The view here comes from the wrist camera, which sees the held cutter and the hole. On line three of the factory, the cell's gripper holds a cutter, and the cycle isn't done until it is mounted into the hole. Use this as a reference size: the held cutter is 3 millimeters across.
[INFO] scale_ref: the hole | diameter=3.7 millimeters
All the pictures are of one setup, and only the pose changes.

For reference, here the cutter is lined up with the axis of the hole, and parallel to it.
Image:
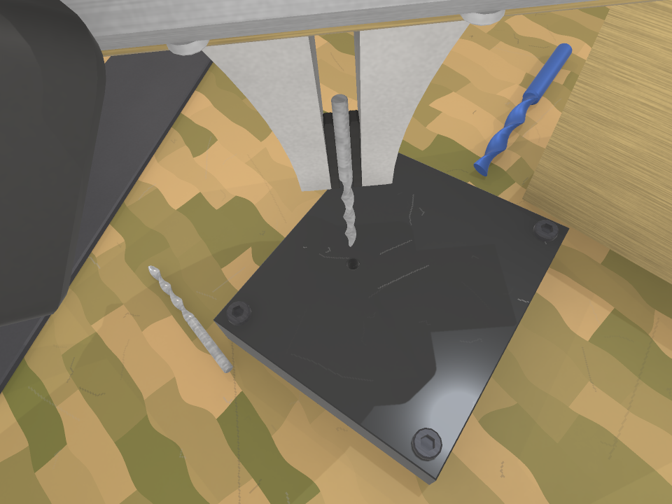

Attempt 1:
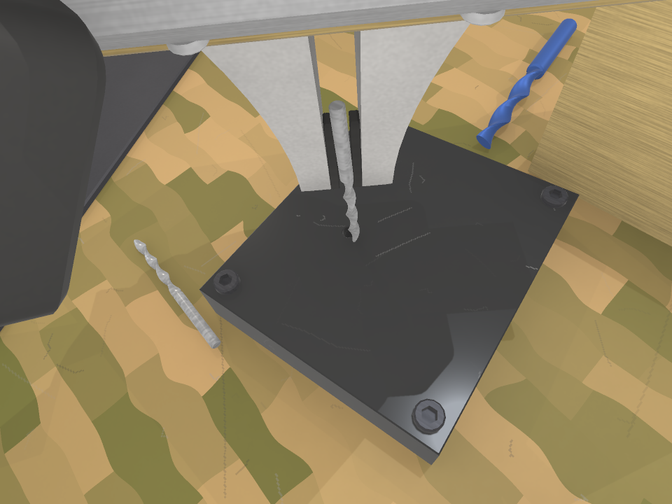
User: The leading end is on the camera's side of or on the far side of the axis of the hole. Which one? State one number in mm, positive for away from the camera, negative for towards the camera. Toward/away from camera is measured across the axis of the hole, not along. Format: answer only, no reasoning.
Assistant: -2.3

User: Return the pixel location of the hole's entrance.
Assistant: (349, 231)

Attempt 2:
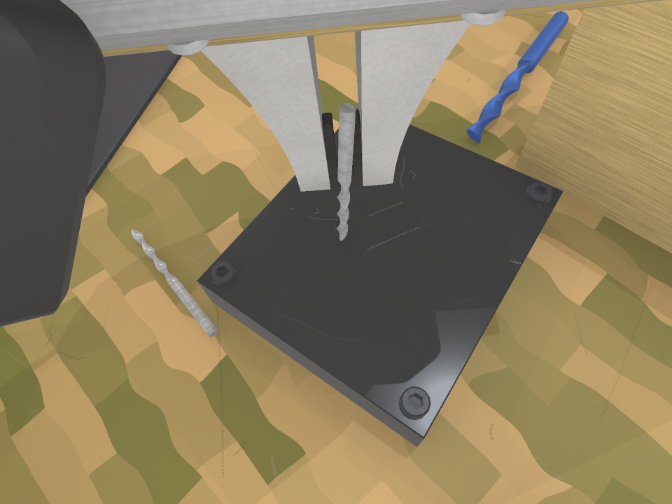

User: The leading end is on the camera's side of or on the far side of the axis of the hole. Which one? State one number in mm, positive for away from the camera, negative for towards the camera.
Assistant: -5.6

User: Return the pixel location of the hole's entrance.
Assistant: (341, 225)

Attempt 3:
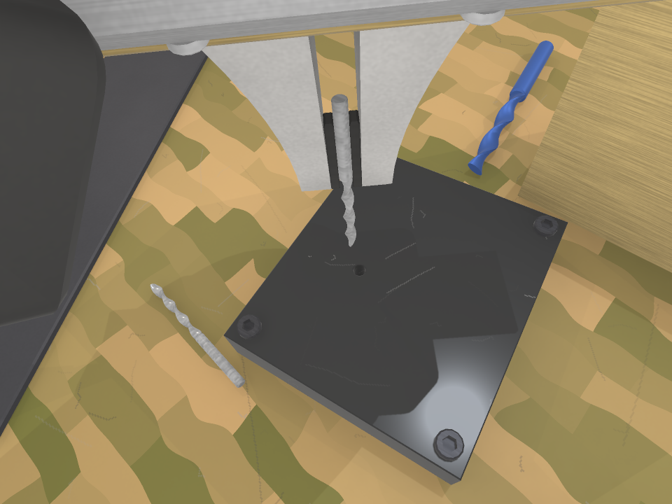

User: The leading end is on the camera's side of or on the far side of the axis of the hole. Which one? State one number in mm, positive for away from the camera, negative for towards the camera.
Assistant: 1.4

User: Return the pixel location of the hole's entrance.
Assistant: (359, 269)

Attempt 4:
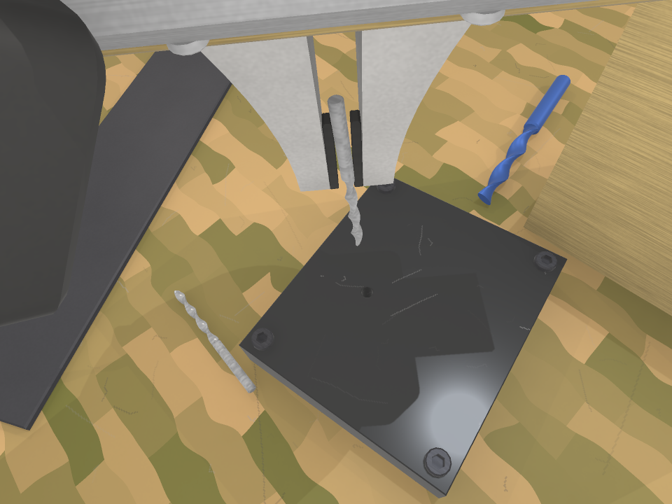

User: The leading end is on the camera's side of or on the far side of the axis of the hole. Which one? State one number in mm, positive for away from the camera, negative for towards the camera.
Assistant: 2.7

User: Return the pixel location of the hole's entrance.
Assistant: (367, 292)

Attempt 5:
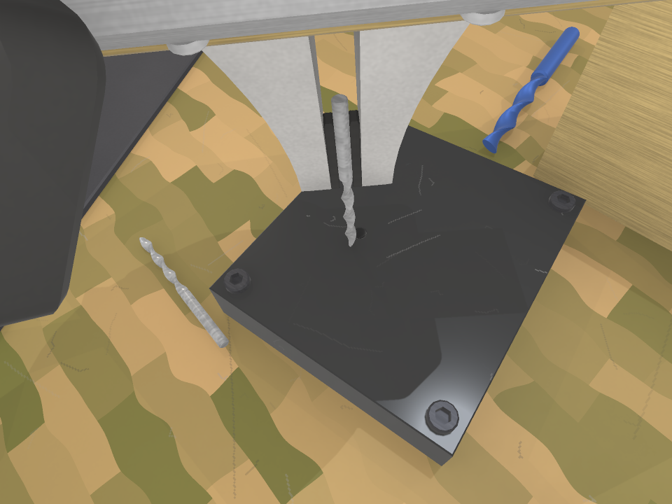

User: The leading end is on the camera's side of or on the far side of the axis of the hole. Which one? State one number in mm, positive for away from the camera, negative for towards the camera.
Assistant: -3.7

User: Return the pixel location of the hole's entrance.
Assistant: (359, 232)
